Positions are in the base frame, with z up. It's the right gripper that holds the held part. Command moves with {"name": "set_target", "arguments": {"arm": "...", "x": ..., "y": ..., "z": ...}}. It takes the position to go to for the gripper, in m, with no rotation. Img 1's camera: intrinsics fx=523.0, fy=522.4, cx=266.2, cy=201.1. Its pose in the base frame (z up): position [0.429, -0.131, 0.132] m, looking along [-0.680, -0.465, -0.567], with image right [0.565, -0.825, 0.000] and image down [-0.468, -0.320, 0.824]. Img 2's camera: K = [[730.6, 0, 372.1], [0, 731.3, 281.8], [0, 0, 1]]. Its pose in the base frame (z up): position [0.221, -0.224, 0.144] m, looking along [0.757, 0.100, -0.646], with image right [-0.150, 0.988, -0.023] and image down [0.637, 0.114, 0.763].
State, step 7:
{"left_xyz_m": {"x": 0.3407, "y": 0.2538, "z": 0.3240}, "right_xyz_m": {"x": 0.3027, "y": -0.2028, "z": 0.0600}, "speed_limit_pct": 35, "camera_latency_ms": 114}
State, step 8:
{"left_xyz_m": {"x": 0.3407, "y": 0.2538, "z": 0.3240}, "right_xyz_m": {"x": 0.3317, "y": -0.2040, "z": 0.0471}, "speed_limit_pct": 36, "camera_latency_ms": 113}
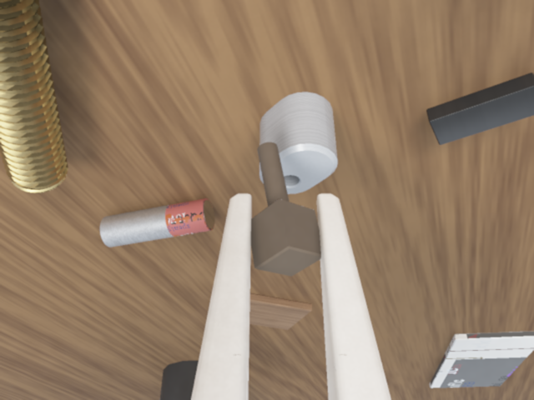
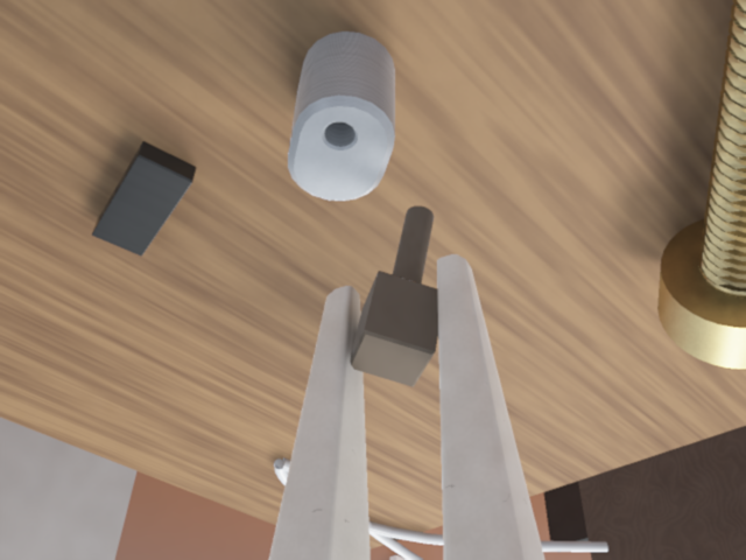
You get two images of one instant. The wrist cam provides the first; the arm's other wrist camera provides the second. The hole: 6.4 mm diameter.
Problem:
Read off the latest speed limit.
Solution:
36%
